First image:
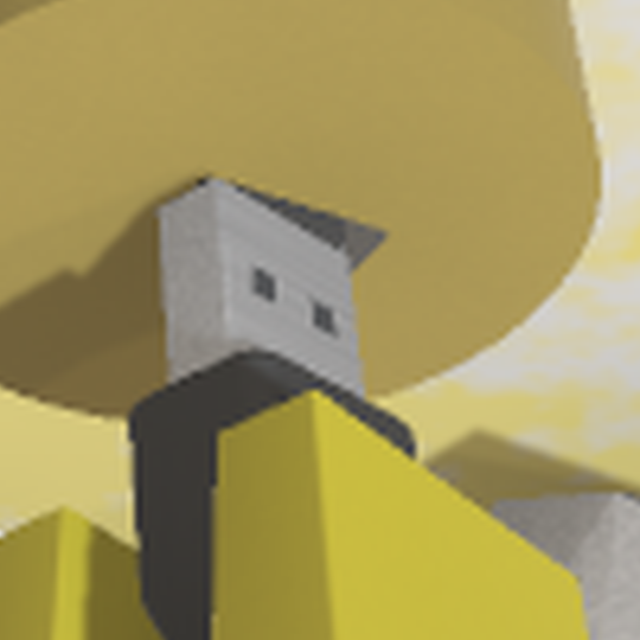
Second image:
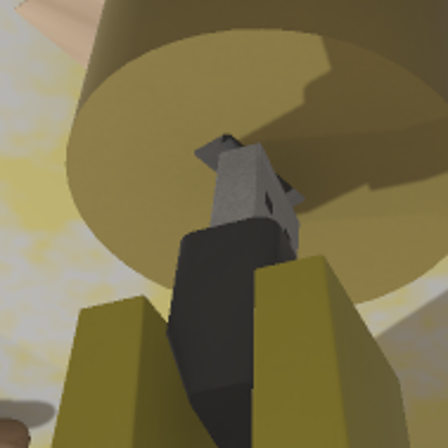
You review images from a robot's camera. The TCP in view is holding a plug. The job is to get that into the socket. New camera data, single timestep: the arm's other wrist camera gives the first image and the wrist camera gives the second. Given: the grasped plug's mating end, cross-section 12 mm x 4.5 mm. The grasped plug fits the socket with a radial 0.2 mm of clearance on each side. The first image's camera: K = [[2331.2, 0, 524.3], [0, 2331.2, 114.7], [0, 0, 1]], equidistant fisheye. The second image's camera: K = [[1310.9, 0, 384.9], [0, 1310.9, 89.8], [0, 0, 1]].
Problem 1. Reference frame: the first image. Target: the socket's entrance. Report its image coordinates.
[278, 227]

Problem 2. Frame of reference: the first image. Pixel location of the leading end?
[254, 231]

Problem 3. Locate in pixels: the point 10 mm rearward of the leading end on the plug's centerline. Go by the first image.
[269, 385]

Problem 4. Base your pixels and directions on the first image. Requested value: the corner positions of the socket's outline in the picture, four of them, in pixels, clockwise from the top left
[205, 174], [391, 232], [346, 277], [162, 223]

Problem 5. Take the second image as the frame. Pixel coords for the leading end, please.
[260, 187]

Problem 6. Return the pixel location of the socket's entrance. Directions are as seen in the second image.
[250, 176]

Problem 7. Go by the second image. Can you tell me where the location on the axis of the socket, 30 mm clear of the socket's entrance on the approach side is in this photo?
[221, 428]

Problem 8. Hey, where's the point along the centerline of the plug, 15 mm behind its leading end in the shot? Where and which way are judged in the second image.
[250, 295]

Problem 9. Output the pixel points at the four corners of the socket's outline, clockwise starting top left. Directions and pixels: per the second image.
[191, 152], [227, 131], [306, 199], [271, 218]

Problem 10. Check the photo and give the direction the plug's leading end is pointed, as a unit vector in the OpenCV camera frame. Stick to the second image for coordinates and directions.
[-0.01, -0.62, 0.78]

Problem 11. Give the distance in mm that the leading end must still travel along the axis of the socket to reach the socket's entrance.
1 mm

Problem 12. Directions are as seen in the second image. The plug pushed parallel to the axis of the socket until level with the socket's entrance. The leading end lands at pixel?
[261, 183]

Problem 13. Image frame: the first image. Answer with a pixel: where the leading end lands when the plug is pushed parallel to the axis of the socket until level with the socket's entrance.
[253, 222]

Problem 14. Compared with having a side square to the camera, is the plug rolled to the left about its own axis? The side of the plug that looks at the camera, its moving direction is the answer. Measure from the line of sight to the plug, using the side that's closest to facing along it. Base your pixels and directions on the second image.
Yes

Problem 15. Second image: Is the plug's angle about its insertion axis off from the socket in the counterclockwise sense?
No.

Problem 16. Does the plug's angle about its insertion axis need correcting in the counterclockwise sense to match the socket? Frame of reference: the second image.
Yes.

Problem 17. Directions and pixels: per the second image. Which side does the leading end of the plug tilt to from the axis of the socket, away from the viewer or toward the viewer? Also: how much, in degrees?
4° away

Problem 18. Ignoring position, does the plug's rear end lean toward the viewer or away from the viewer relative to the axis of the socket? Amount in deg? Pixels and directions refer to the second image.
4° toward
